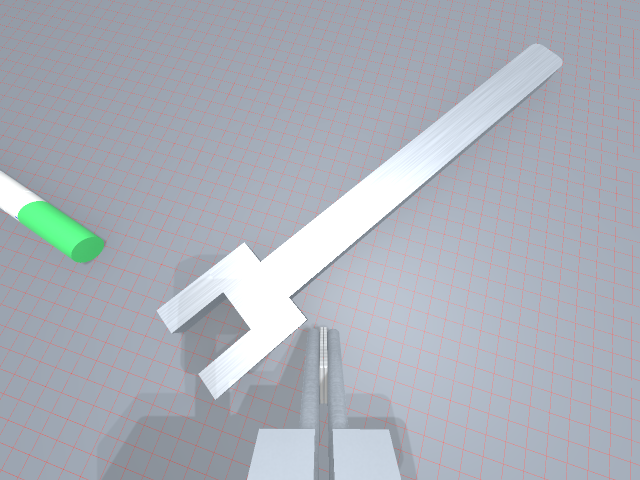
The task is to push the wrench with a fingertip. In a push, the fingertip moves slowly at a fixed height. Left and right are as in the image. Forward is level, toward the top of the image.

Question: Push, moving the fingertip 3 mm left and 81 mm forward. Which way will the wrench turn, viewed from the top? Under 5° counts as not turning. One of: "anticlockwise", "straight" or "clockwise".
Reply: clockwise

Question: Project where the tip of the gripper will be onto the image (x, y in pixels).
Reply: [317, 189]

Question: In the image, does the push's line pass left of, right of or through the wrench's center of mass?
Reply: Left of it

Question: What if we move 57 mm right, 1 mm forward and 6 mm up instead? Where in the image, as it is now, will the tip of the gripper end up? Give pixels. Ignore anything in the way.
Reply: [447, 342]

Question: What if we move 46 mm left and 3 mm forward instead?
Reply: [229, 335]

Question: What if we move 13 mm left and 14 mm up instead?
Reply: [292, 345]
